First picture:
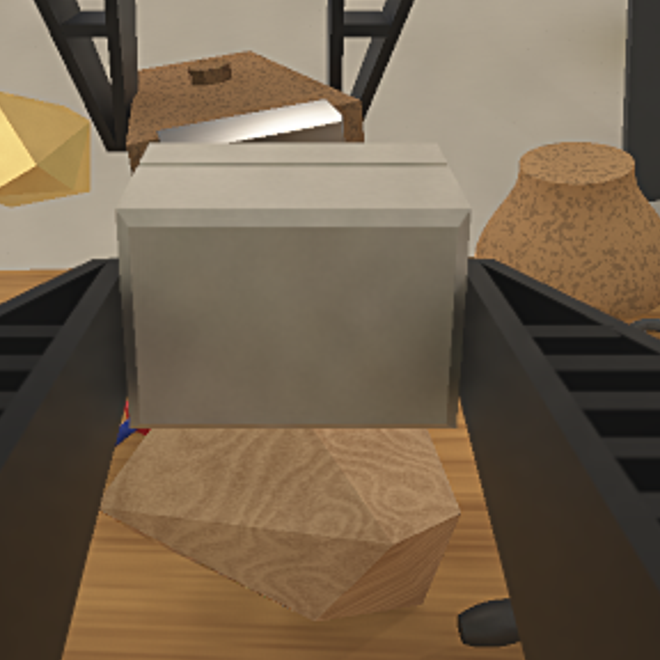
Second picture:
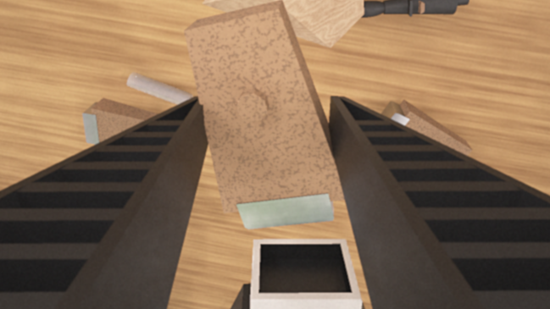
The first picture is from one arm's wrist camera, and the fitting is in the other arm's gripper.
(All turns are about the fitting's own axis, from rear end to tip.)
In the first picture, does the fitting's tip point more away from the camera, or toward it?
Toward

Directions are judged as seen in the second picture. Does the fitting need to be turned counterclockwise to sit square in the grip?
Yes

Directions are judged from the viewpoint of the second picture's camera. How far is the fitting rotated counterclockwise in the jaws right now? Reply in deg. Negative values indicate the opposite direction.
-7

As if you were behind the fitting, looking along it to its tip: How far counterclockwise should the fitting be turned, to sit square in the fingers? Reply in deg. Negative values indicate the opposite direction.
+7

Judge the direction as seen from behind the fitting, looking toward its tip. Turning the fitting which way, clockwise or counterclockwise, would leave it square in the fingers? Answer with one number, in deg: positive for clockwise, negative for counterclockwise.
-7
